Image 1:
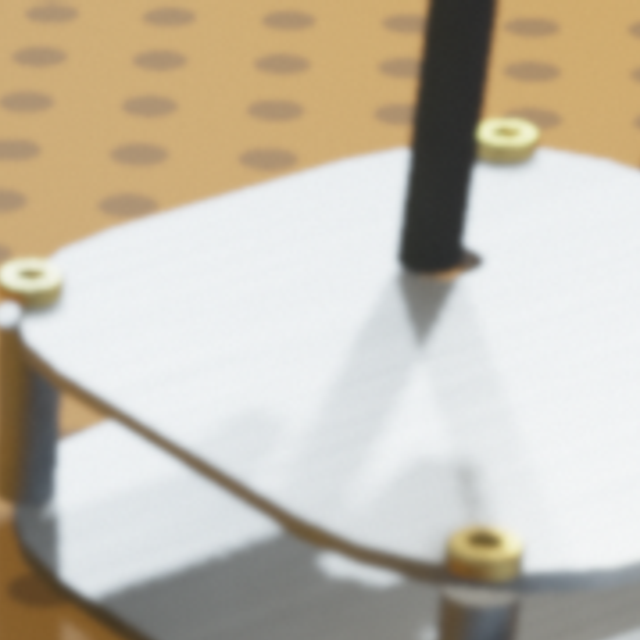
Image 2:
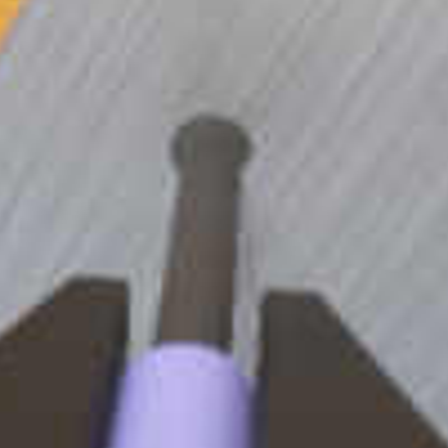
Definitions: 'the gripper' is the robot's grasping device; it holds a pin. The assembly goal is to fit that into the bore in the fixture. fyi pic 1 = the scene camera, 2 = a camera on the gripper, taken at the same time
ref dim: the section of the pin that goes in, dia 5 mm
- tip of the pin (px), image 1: [427, 266]
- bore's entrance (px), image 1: [439, 259]
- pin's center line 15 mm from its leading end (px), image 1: [454, 65]
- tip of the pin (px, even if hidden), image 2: [210, 179]
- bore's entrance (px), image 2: [211, 151]
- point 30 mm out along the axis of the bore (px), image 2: [188, 368]
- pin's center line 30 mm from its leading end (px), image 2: [190, 361]
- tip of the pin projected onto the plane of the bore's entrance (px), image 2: [210, 177]
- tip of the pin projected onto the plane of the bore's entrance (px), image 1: [427, 271]
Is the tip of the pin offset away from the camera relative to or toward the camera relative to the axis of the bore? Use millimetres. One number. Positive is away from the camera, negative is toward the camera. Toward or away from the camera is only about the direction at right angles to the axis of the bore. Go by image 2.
2.4
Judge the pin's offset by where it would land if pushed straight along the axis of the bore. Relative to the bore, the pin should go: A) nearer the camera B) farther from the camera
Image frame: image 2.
A
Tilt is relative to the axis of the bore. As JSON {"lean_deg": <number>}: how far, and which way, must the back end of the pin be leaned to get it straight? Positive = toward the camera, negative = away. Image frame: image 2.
{"lean_deg": -6}
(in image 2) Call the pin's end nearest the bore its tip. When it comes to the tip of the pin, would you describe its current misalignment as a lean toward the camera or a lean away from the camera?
Away
